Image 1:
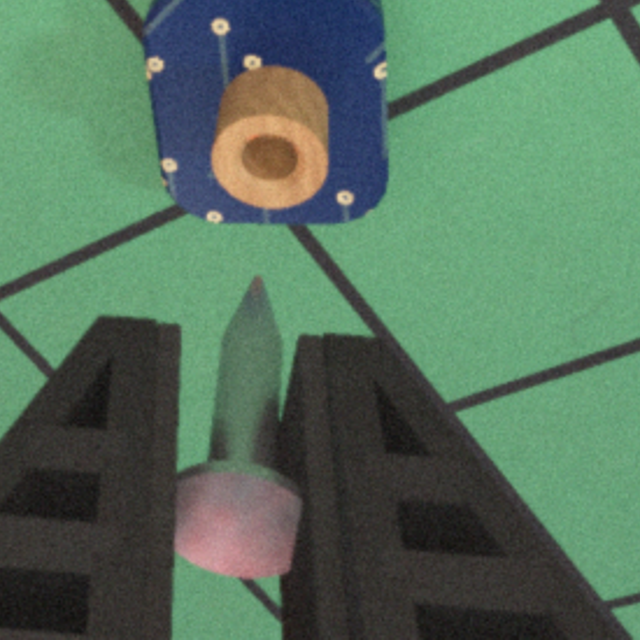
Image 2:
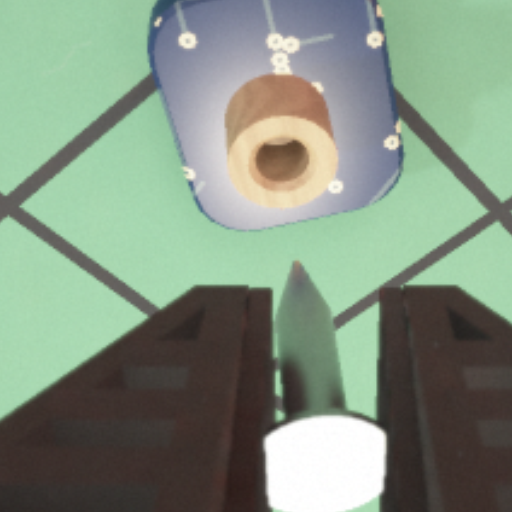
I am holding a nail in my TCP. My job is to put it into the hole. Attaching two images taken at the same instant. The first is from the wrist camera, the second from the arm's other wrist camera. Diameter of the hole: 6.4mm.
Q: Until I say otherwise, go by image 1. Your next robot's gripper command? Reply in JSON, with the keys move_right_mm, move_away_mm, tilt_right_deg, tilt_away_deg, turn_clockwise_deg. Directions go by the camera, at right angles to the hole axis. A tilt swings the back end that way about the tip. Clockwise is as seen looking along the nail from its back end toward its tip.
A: {"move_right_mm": 0.0, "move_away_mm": 0.0, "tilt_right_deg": 0, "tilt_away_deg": 0, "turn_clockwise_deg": 0}
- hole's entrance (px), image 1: (269, 162)
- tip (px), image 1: (258, 278)
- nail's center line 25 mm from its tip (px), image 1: (238, 507)
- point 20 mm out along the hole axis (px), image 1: (257, 291)
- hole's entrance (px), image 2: (282, 163)
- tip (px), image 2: (296, 263)
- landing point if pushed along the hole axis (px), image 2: (283, 163)
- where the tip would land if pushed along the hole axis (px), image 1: (268, 162)
